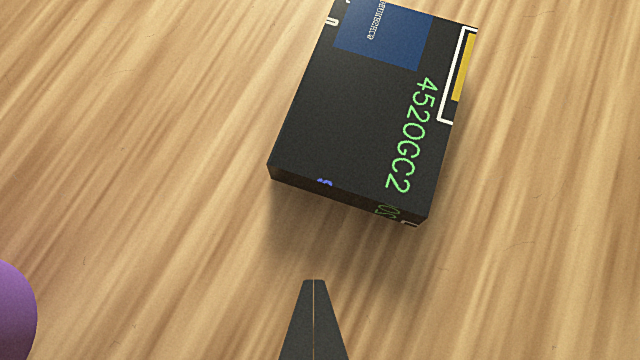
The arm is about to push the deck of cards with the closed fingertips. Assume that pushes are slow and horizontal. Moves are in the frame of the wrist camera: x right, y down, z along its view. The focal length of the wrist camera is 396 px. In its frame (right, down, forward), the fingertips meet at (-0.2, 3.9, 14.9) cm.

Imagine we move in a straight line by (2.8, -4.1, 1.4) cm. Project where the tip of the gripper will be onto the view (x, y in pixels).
(382, 174)

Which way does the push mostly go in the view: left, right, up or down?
up

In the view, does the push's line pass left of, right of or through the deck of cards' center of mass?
Right of it

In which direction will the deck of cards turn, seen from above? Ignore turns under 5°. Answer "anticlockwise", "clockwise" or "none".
anticlockwise
